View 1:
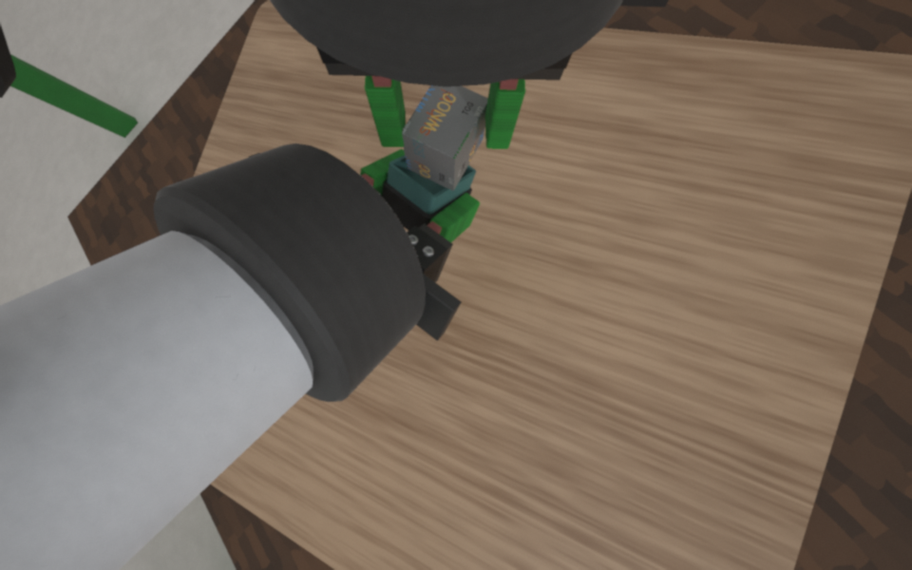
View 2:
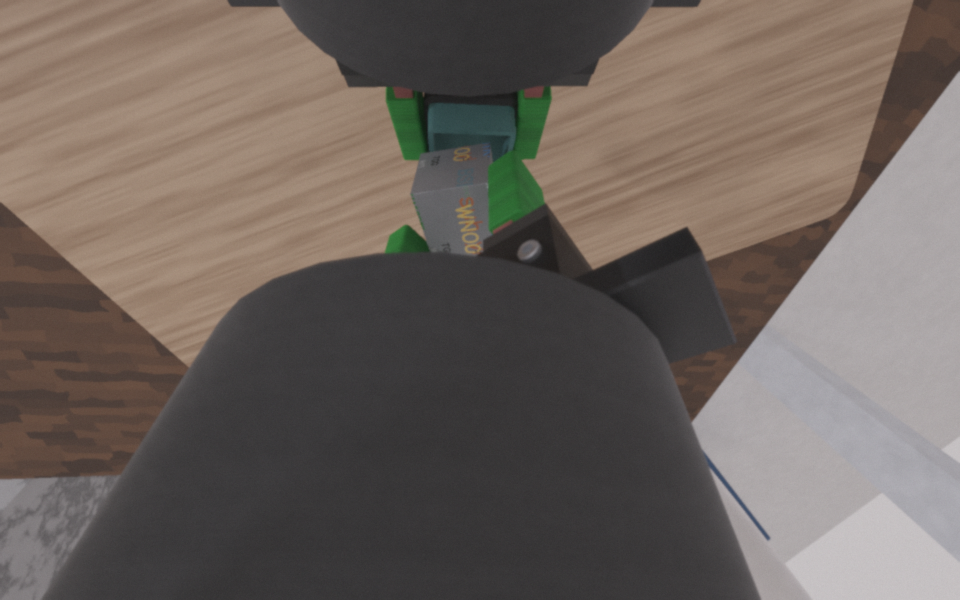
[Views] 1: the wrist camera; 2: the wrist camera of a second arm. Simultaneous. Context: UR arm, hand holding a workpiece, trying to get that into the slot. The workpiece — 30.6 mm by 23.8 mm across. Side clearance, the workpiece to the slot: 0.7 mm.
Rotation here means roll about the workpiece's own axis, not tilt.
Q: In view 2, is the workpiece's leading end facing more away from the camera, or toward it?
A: Away
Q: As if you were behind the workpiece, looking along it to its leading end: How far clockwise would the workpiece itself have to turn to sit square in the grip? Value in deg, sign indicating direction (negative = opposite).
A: -28
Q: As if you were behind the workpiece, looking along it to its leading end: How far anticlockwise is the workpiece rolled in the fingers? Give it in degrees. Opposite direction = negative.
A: -28
